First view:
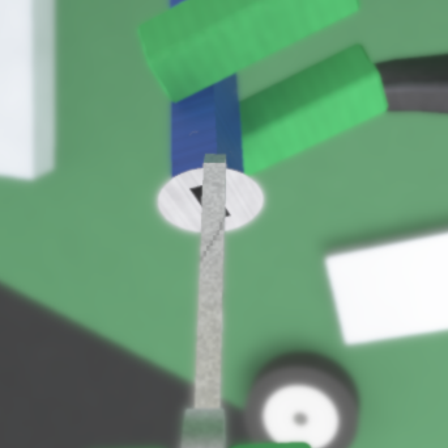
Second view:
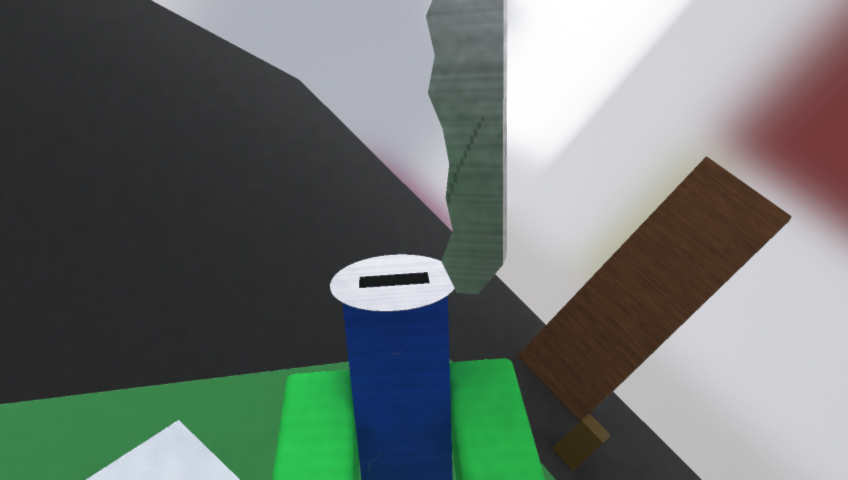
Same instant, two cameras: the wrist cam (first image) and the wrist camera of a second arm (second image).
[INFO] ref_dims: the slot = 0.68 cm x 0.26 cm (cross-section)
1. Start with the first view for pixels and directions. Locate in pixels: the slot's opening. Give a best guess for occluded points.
(210, 202)
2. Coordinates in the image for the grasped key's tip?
(215, 159)
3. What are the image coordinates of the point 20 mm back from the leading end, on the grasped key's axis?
(210, 327)
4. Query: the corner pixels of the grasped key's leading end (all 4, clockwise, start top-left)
(205, 153), (226, 154), (226, 165), (205, 165)
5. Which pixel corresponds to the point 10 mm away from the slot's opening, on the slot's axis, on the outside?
(213, 275)
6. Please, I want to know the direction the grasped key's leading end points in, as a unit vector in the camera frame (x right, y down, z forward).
[0.01, -0.88, 0.47]
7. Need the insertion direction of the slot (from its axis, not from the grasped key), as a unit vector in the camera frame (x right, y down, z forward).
[-0.05, -0.87, 0.49]
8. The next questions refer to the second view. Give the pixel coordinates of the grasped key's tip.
(469, 288)
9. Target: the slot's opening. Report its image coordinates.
(394, 280)
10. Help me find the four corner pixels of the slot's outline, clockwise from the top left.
(359, 277), (427, 272), (429, 283), (358, 288)
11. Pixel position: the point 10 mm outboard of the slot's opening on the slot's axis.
(387, 181)
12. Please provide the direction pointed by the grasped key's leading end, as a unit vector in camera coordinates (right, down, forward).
[0.05, 0.94, 0.33]
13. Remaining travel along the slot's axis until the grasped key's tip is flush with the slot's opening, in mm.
0.2 mm
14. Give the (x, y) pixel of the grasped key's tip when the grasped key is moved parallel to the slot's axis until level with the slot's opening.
(469, 291)
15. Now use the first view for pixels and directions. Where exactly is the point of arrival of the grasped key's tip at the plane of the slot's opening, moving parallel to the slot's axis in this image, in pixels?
(215, 158)
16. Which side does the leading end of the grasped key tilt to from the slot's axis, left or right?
right
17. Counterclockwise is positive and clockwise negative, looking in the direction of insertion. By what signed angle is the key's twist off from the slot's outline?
-20°
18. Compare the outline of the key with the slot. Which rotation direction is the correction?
Counterclockwise
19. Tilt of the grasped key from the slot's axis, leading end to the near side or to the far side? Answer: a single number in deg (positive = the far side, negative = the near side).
-1
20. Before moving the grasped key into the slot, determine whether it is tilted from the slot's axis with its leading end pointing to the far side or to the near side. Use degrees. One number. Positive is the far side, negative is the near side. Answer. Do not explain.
-1
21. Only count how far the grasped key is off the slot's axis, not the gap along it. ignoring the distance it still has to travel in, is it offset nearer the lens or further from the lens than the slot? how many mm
nearer the lens, 7.7 mm
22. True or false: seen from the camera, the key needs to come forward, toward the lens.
False
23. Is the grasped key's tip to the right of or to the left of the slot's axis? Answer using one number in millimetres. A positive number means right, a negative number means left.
0.8
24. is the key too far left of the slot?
no
